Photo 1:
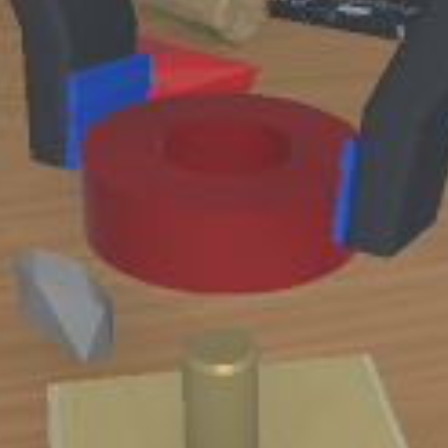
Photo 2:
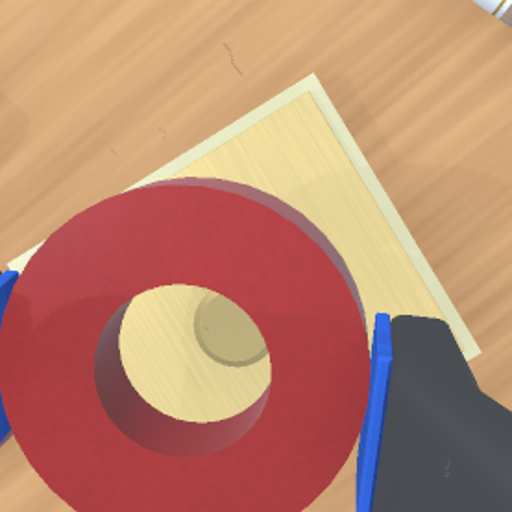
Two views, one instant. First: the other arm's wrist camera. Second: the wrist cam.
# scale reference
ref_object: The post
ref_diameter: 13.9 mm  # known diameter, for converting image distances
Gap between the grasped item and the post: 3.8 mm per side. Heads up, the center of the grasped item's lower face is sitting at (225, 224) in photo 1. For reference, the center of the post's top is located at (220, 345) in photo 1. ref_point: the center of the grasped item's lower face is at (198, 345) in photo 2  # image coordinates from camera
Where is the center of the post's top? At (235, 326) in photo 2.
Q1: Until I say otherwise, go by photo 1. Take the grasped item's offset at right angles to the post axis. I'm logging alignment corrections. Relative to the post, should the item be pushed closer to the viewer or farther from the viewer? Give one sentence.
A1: It should be pushed farther from the viewer.
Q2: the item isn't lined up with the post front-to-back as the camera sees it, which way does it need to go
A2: back, away from the camera
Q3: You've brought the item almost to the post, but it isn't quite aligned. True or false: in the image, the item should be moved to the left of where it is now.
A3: True
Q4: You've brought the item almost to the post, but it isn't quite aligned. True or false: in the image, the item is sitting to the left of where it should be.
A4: False
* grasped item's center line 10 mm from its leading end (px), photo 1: (225, 168)
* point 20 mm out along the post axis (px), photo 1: (219, 249)
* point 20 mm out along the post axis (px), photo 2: (219, 350)
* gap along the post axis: 26 mm
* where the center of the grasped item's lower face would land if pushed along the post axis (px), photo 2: (222, 314)
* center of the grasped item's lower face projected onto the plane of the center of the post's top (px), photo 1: (226, 354)
